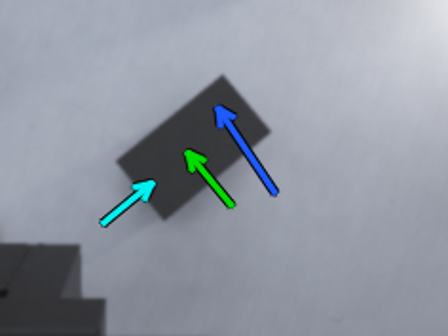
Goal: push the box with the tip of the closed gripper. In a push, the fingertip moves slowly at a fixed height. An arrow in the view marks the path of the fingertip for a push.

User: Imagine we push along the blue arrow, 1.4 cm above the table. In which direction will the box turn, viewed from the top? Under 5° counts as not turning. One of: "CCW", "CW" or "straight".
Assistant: CCW
